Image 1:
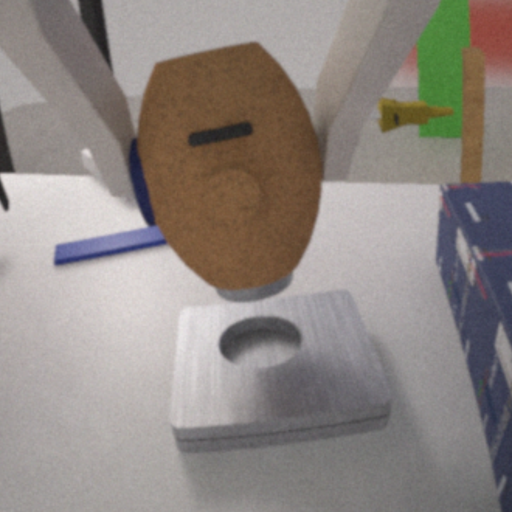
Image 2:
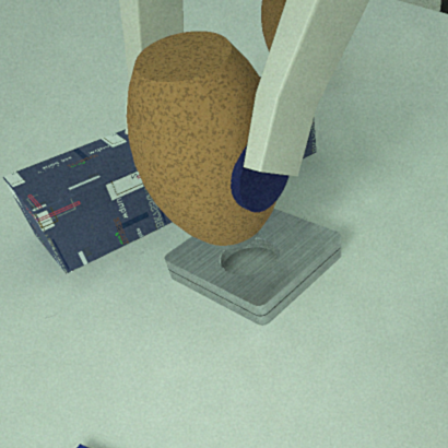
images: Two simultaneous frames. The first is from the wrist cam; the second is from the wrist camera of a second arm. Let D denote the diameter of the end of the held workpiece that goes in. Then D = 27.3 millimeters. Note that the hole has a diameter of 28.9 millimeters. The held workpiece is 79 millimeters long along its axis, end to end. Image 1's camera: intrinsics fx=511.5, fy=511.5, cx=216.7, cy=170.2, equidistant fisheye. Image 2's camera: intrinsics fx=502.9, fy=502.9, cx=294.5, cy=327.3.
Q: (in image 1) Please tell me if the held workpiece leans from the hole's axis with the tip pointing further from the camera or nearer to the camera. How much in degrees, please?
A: 7° nearer

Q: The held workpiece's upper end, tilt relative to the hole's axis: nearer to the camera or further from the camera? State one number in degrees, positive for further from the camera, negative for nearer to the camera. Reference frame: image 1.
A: +7

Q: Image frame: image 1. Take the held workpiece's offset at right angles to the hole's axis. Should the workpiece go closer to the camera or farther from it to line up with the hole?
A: Closer

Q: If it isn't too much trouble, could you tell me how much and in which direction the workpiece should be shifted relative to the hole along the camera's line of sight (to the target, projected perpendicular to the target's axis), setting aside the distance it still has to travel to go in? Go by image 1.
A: 6.7 mm toward the camera

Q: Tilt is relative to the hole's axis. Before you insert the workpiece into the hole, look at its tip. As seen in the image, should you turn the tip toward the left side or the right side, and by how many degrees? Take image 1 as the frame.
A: The left side, 5 degrees

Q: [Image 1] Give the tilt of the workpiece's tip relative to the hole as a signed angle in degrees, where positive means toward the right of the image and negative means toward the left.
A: +5°
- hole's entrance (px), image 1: [260, 340]
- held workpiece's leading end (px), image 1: [255, 284]
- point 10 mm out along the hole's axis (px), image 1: [258, 317]
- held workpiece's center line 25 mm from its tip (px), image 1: [241, 216]
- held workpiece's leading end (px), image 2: [232, 229]
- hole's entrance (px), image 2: [249, 255]
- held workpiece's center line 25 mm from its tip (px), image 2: [220, 186]
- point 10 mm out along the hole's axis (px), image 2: [245, 239]
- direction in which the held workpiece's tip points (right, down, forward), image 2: [0.11, 0.57, 0.81]
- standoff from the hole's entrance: 19.5 mm
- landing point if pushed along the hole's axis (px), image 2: [239, 262]
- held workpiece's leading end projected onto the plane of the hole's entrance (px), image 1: [259, 328]

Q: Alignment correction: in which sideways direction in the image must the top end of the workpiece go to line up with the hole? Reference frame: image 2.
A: Right

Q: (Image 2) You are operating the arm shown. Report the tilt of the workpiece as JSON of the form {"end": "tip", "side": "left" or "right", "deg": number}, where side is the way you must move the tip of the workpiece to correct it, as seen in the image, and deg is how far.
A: {"end": "tip", "side": "left", "deg": 2}

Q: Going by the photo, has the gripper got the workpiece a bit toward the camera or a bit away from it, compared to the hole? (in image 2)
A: A bit toward the camera, 4.2 mm.

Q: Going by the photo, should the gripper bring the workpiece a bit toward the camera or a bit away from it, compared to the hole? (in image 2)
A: A bit away from the camera, 4.2 mm.
